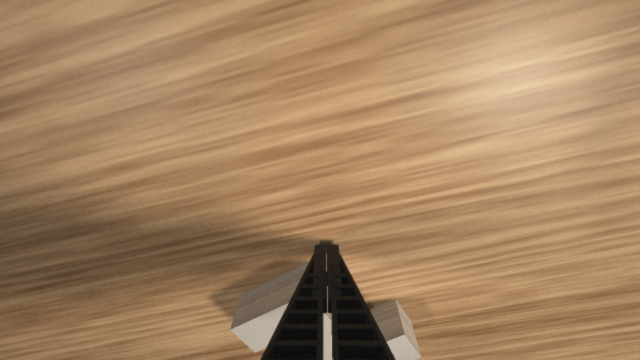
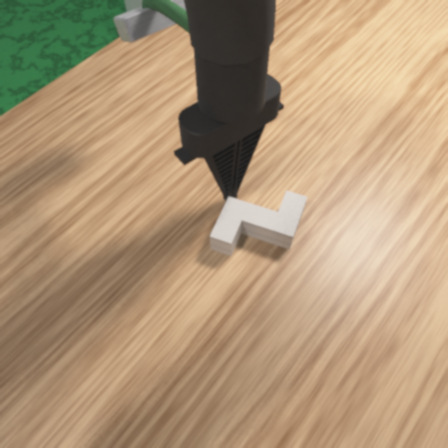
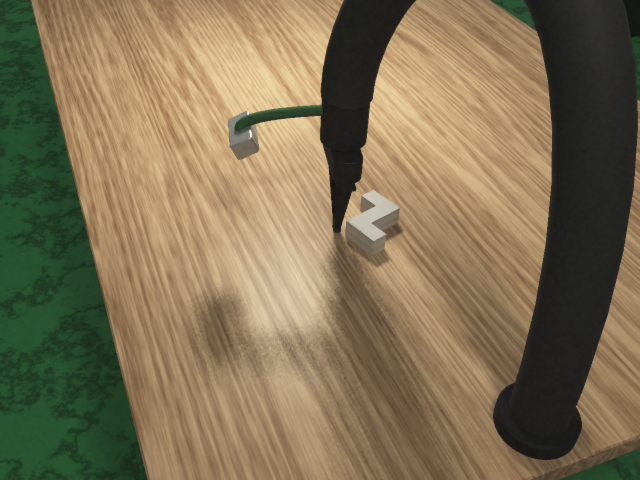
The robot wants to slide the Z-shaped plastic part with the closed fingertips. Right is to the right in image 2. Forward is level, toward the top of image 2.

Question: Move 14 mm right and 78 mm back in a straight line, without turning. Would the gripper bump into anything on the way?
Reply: Yes.
